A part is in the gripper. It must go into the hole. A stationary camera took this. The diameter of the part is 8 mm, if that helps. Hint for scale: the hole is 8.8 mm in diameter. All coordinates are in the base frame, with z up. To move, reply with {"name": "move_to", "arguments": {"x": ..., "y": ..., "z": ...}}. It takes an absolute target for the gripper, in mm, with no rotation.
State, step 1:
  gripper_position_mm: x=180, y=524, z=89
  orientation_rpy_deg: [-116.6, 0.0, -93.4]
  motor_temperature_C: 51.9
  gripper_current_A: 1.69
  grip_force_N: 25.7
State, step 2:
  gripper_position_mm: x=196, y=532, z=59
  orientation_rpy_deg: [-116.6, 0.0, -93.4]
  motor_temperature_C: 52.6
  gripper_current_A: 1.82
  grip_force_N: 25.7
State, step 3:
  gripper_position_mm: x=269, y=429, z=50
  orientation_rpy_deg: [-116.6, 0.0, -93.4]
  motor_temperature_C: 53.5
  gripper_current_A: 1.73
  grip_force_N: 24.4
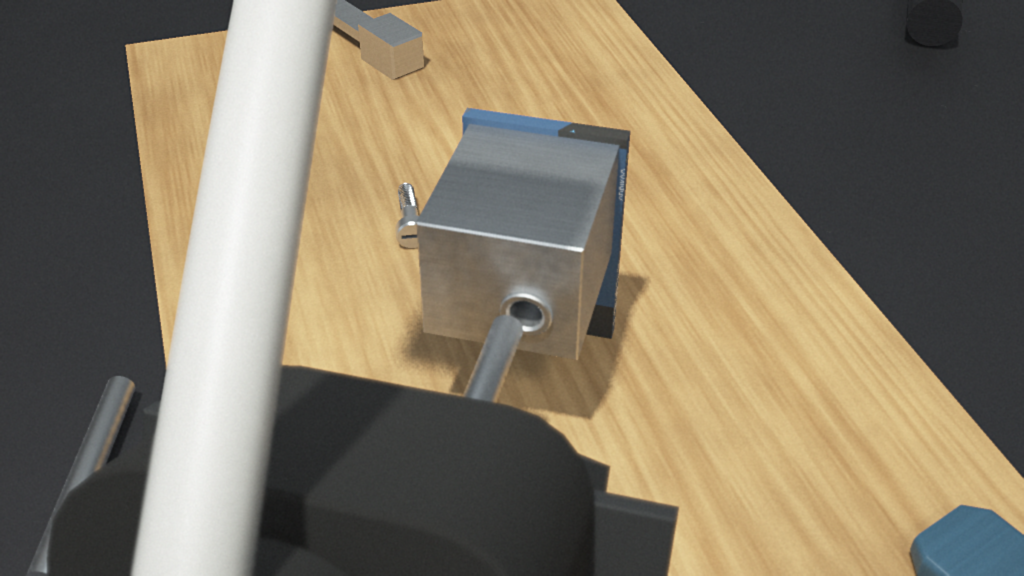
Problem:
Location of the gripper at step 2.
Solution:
x=196, y=532, z=59
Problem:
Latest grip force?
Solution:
24.4 N
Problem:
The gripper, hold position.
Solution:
{"name": "move_to", "arguments": {"x": 269, "y": 429, "z": 50}}
